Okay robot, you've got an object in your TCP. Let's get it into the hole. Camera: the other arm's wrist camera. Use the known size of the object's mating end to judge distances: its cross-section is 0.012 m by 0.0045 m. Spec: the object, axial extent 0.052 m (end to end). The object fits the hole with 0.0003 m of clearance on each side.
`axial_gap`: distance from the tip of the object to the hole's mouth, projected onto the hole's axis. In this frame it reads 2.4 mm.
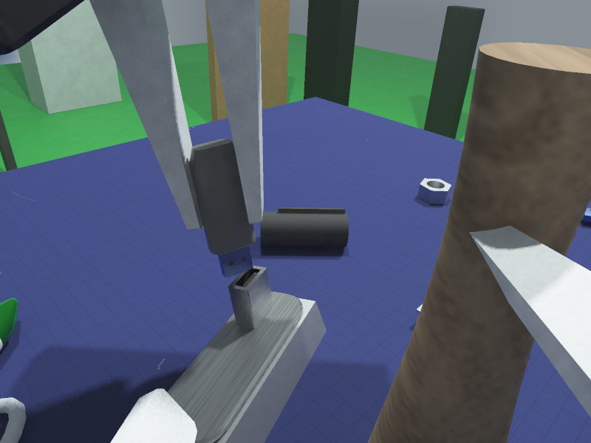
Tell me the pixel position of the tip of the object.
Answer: (237, 271)
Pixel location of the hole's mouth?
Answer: (247, 277)
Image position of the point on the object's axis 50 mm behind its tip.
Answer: (213, 150)
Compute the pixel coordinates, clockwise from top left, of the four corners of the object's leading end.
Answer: (221, 273), (249, 263), (253, 268), (225, 278)
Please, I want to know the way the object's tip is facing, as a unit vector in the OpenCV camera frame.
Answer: [0.12, 0.89, 0.44]
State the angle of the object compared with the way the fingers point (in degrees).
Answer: 0°
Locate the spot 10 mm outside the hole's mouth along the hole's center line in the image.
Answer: (243, 255)
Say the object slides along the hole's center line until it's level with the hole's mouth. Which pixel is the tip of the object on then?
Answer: (238, 276)
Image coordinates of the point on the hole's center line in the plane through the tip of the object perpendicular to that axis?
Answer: (246, 272)
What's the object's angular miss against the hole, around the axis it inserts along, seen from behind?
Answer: 39 degrees clockwise
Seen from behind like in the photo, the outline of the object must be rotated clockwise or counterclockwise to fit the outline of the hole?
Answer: counterclockwise
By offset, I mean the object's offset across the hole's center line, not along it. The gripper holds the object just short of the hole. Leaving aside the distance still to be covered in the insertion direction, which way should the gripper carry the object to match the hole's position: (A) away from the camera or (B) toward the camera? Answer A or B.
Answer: B
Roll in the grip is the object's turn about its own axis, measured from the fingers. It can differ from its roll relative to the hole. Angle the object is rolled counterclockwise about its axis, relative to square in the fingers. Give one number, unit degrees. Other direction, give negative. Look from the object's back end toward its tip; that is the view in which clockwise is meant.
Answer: 27
